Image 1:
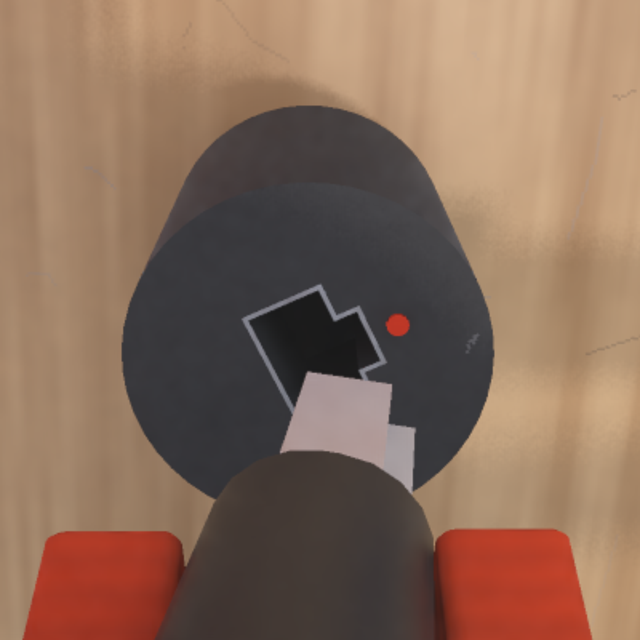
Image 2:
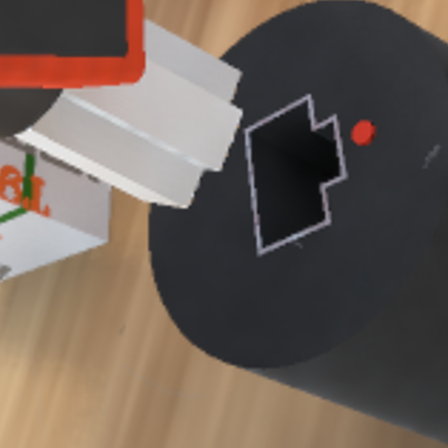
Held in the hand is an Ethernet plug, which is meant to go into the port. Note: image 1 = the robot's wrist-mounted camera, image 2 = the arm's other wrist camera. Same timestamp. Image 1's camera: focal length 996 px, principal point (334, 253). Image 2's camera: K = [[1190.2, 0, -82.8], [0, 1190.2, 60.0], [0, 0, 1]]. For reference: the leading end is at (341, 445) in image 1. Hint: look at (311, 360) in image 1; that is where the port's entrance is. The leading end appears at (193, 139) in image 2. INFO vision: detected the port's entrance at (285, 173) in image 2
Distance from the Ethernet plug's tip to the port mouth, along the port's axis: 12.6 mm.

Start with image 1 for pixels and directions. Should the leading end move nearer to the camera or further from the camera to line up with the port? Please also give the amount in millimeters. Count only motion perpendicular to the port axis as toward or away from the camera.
Nearer, 1 mm

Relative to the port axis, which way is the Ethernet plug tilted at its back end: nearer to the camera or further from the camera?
Nearer

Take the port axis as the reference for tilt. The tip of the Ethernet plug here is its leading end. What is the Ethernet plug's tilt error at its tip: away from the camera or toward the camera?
The tip is off by 5° away from the camera.

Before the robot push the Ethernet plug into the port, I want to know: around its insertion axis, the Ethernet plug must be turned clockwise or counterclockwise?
Counterclockwise

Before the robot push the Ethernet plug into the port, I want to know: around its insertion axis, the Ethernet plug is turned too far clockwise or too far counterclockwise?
Too far clockwise

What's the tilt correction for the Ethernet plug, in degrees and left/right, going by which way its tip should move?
7° left
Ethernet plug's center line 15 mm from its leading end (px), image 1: (319, 547)
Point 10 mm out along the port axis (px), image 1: (311, 413)
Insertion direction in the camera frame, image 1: [-0.02, -0.33, 0.95]
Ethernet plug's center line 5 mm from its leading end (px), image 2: (144, 113)
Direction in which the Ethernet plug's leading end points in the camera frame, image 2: [0.85, 0.43, 0.30]
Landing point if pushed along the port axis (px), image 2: (301, 190)
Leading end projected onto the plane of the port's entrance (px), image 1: (336, 374)
